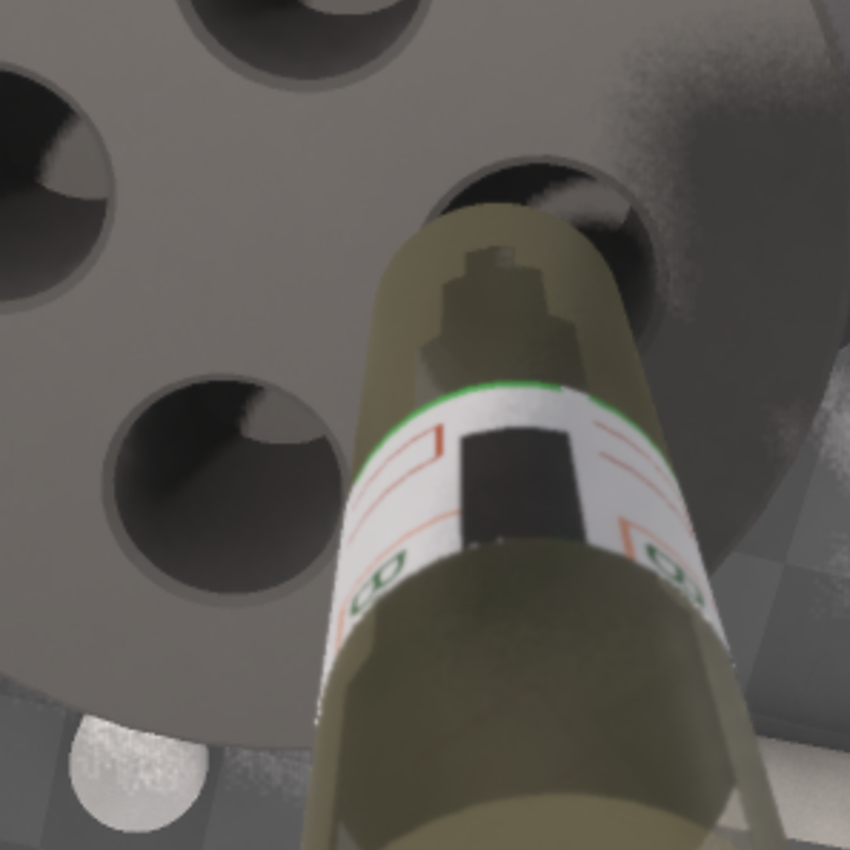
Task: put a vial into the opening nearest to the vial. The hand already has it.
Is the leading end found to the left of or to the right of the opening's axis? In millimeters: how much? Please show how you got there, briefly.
Leading end at (497, 323), opening at (538, 282)
Gap along the axis ≈ 20.3 mm
Pushed straight in, it lands at (499, 275)
Its miss has a component of 39.1 px to the left
Scale that way ≈ 7.99 px/mm
Offset = 39.1 / 7.99 = 4.9 mm
Answer: Left, 4.9 mm

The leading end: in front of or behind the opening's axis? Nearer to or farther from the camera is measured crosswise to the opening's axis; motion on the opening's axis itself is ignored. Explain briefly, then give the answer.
Leading end at (497, 323), opening at (538, 282)
Gap along the axis ≈ 20.3 mm
Pushed straight in, it lands at (499, 275)
Its miss has a component of 6.3 px toward the viewer
Scale that way ≈ 7.69 px/mm
Offset = 6.3 / 7.69 = 0.8 mm
Answer: In front

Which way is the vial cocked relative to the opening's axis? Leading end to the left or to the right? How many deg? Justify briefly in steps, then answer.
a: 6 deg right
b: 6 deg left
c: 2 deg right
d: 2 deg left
Leading end at (497, 323)
50 mm back along its center line: (510, 482)
If it were straight, that would be at (488, 483)
The difference has a component of 21.4 px to the right
At about 11.04 px/mm, that's 21.4 / 11.04 = 1.9 mm
Its back end leans asin(1.9 / 50) = 2° that way, so its leading end points to the left
Answer: d
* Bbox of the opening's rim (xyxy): [419, 166, 657, 395]
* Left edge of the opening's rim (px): (419, 280)
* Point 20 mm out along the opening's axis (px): (539, 329)
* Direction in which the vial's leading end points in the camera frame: [-0.02, -0.28, 0.96]
